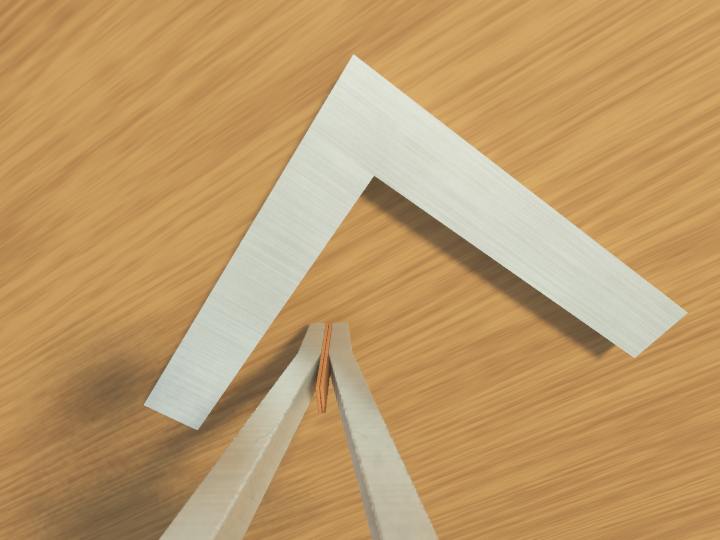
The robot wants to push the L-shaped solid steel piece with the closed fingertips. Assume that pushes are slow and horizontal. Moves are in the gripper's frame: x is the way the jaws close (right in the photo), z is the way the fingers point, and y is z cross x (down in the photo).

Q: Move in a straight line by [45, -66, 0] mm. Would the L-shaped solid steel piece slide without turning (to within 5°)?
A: Yes.
